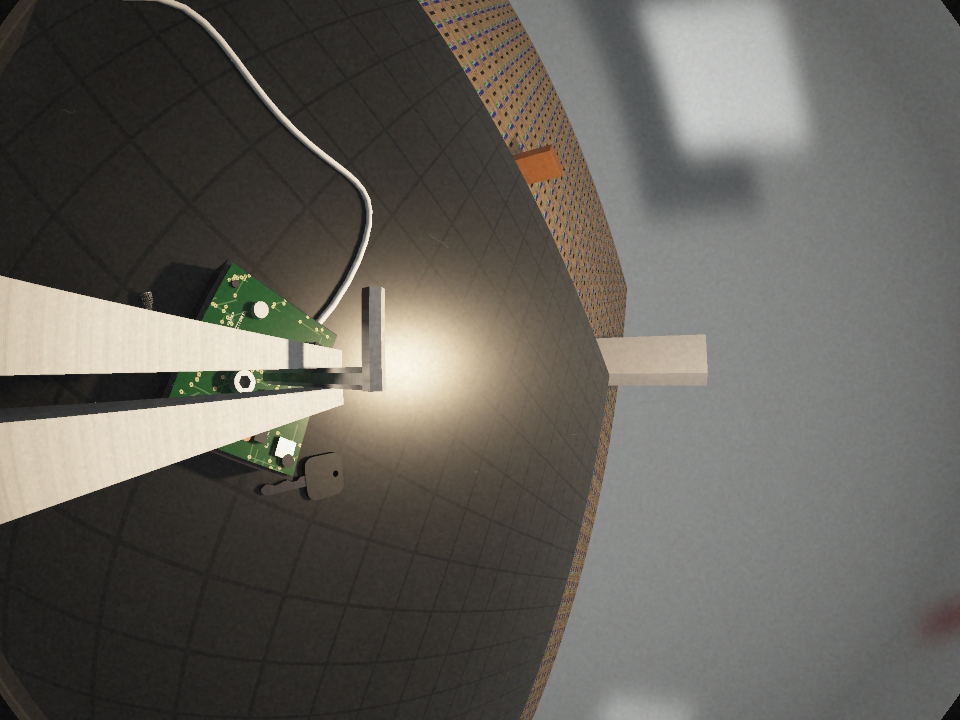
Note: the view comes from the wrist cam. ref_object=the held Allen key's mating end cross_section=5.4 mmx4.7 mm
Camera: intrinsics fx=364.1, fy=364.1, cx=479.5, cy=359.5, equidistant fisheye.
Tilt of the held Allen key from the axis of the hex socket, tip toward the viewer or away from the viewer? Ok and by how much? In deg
2° away

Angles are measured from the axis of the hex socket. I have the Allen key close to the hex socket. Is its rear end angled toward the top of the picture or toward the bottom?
Bottom

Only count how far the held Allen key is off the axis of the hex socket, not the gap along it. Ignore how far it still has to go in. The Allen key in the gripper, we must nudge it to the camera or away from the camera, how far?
Away from the camera, 1.1 mm.

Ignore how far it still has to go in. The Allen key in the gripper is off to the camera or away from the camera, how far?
To the camera, 1.1 mm.
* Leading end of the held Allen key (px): [268, 376]
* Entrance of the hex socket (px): [245, 381]
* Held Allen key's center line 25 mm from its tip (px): [302, 377]
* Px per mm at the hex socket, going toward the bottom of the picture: 2.5
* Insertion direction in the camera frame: [-0.85, 0.10, 0.51]
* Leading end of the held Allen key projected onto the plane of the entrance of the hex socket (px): [242, 380]
